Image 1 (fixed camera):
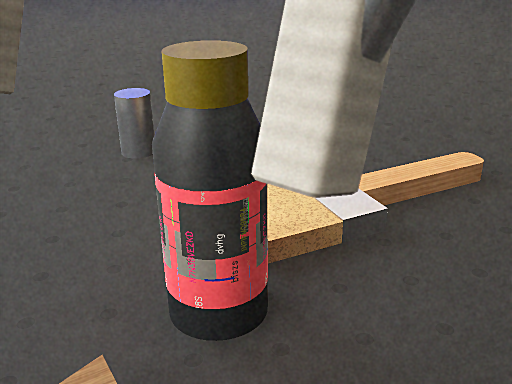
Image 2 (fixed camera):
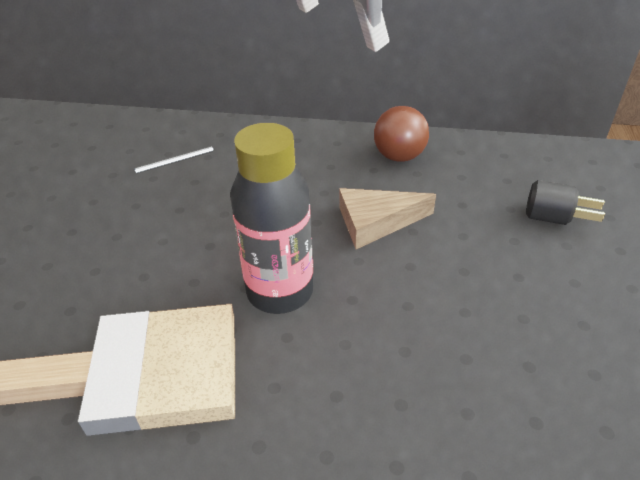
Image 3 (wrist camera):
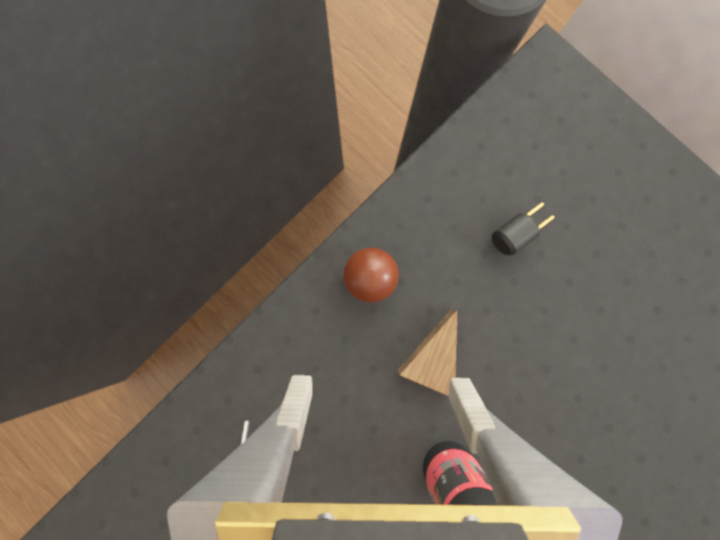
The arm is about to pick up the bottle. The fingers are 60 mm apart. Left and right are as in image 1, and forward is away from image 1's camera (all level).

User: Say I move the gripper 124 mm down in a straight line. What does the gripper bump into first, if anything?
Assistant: The triangular wooden block
